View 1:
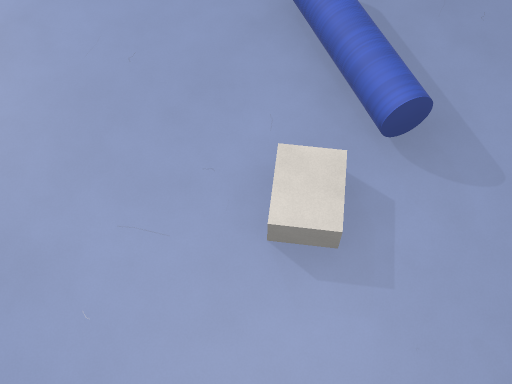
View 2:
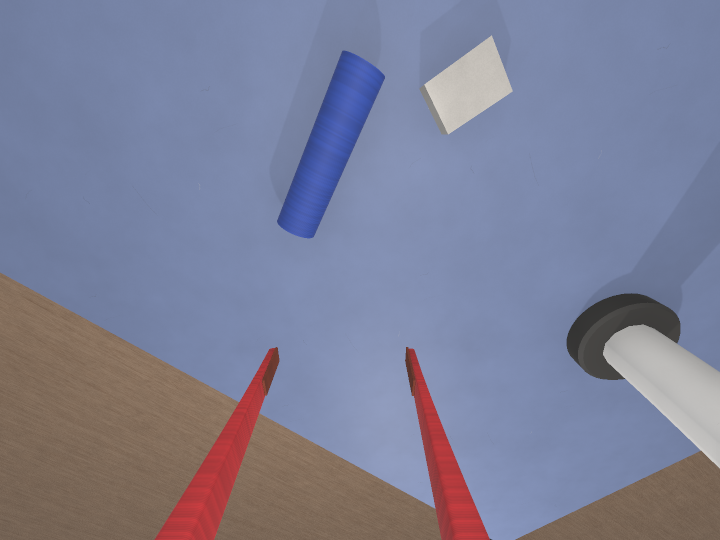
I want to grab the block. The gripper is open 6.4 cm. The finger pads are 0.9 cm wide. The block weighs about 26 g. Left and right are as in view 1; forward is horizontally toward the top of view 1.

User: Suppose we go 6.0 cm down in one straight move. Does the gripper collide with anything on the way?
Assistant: No.
